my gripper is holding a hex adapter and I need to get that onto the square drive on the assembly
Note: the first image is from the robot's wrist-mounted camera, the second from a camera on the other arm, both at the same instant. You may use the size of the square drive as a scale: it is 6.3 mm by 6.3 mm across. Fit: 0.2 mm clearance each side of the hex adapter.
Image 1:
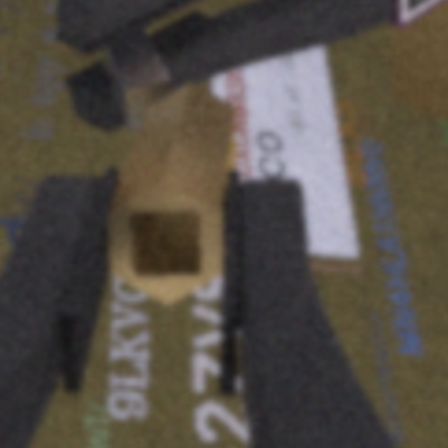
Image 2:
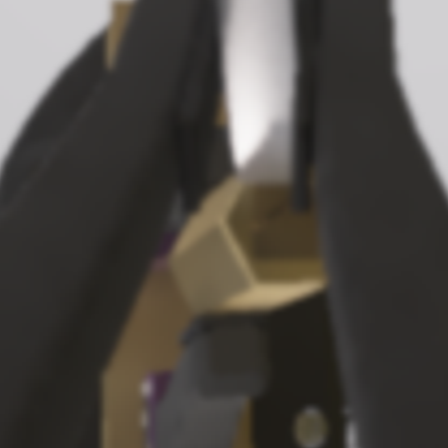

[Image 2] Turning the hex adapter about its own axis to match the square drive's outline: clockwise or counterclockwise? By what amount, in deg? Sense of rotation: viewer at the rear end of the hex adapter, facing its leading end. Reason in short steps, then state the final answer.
Across its leading end, its midline runs from x=287, y=156 to x=289, y=287
Matched to the square drive, that would run from x=292, y=156 to x=283, y=287
So it's rolled about 5° clockwise
=> Counterclockwise, 5°
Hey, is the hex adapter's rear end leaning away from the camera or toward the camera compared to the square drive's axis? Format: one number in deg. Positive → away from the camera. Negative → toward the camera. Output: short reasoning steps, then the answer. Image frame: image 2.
Leading end at x=288, y=220
30 mm back along its center line: x=227, y=258
If it were straight, that would be at x=298, y=357
The difference has a component of 96.4 px away from the camera
At about 9.38 px/mm, that's 96.4 / 9.38 = 10.3 mm
Its rear end leans asin(10.3 / 30) = 20° that way, so its leading end points toward the camera
=> 20
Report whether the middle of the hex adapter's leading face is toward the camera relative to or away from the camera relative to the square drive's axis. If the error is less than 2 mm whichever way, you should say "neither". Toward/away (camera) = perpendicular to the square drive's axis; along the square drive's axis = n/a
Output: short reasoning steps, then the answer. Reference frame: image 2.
Image 2: leading end at x=288, y=220, square drive at x=272, y=149
Image 1: leading end at x=192, y=129, square drive at x=151, y=105
Let g be the gap along the axis, d the offset away from image 2's camera, and s the offset to the right in image 2
s ≈ 0.9 mm
In image 2 it looks 6.2 mm out along the axis: 0.49 g - 0.87 d + 0.01 s = 6.2
In image 1 it looks 3.5 mm across the axis (right is positive): -0.94 d - 0.35 s = 3.5
Solving: g = 5.4 mm, d = -4.1 mm
=> Toward
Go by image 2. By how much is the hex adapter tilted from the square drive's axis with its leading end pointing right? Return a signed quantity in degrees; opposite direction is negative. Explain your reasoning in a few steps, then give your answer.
Leading end at x=288, y=220
30 mm back along its center line: x=227, y=258
If it were straight, that would be at x=298, y=357
The difference has a component of 64.9 px left
At about 9.13 px/mm, that's 64.9 / 9.13 = 7.1 mm
Its rear end leans asin(7.1 / 30) = 14° that way, so its leading end points right
=> 14
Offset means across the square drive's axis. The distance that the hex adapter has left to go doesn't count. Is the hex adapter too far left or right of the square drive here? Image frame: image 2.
right
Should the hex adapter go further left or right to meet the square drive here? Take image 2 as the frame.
left
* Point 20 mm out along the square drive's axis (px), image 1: x=192, y=197
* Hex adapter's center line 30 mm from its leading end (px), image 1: x=168, y=234
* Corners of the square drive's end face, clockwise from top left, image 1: x=124, y=91, x=172, y=79, x=177, y=119, x=131, y=131
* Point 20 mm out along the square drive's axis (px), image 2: x=281, y=252
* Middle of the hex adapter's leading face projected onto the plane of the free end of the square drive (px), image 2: x=286, y=190
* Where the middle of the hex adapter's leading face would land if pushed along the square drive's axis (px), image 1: x=181, y=107
